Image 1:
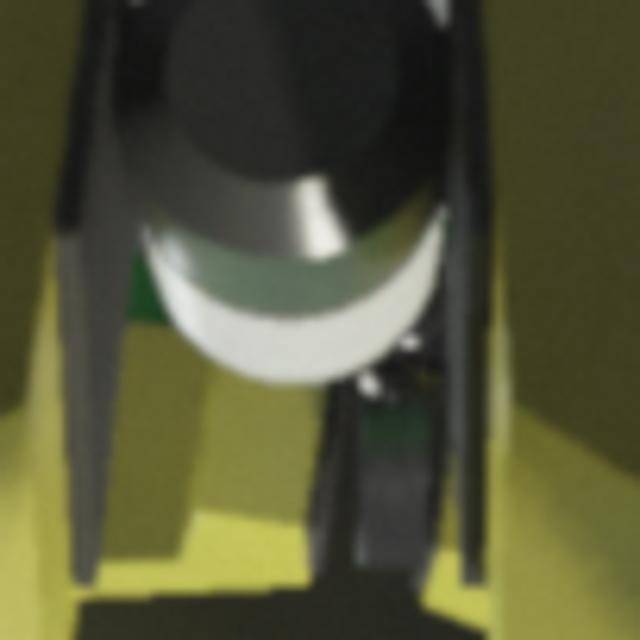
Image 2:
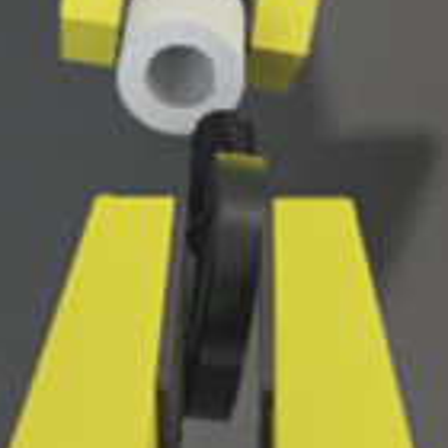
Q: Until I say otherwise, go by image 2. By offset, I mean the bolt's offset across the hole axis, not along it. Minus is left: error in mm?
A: 4 mm

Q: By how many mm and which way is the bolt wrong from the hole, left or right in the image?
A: 4 mm right
